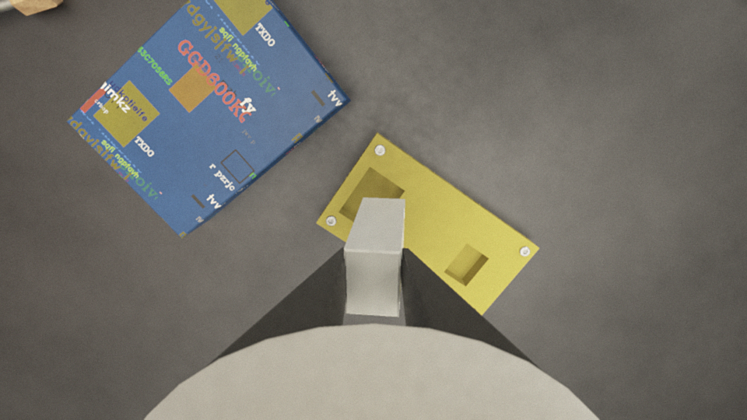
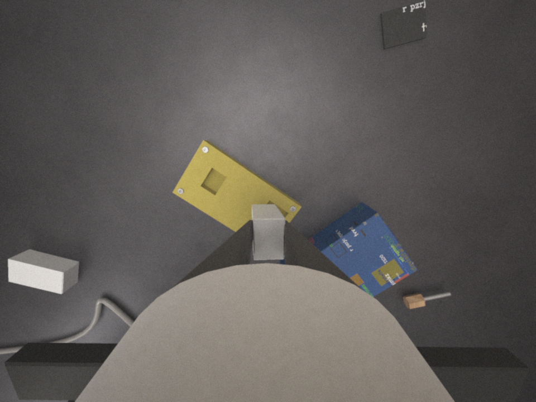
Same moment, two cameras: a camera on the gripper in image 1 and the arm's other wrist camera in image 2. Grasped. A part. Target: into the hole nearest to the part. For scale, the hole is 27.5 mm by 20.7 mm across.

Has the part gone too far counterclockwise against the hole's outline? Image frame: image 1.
Yes
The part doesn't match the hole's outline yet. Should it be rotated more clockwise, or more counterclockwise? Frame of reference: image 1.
It should be rotated more clockwise.
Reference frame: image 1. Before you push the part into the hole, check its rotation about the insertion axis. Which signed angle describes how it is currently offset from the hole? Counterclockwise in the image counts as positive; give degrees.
+34°
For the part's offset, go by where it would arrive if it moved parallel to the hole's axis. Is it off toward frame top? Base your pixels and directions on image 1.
No
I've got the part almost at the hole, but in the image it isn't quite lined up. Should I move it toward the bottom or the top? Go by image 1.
top
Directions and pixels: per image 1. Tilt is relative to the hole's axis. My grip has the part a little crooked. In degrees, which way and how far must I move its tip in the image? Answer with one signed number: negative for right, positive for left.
5°
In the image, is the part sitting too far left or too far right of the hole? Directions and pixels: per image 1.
Right
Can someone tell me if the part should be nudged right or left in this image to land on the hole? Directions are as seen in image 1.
It should be nudged left.
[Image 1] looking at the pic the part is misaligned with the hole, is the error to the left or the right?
to the right
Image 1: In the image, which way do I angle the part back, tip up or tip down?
Tip down
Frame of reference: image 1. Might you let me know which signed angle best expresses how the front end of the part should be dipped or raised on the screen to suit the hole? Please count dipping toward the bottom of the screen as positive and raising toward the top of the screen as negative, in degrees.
+7°
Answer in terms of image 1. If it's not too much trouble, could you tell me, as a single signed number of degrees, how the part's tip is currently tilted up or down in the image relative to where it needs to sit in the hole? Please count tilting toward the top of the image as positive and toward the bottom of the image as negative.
+7°
